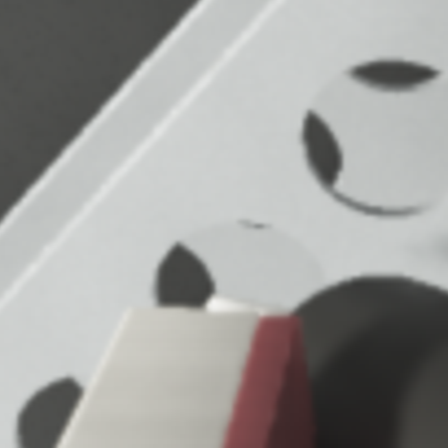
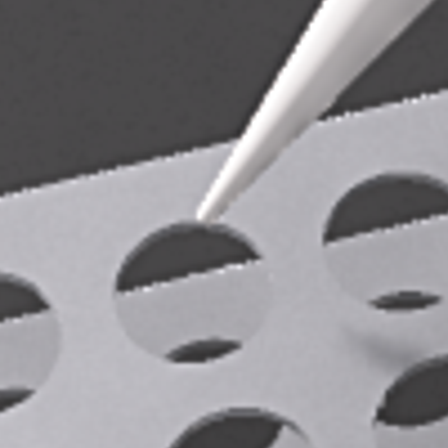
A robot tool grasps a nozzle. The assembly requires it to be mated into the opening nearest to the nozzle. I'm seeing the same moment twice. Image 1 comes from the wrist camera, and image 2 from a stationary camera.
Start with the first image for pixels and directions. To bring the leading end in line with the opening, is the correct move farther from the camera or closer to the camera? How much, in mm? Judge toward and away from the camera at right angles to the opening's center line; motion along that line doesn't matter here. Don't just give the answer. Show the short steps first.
The first image: leading end at (219, 306), opening at (241, 296)
The second image: leading end at (205, 217), opening at (193, 291)
Let g be the gap along the axis, d the offset away from the first image's camera, and s the offset to the right in the first image
s ≈ -1.9 mm
In the first image it looks 1.3 mm out along the axis: 0.56 g + 0.83 d + 0.01 s = 1.3
In the second image it looks 7.9 mm out along the axis: 0.48 g - 0.48 d - 0.73 s = 7.9
Solving: g = 9.1 mm, d = -4.5 mm
=> farther, 4.5 mm
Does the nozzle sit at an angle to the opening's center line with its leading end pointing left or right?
left
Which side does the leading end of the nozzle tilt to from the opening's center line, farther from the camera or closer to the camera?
farther
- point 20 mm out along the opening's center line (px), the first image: (220, 411)
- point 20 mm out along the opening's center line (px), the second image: (179, 203)
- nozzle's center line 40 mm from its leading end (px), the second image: (371, 4)
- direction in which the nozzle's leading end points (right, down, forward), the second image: [-0.49, 0.66, 0.56]
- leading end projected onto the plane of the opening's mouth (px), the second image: (211, 256)
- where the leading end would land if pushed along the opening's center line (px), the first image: (229, 258)
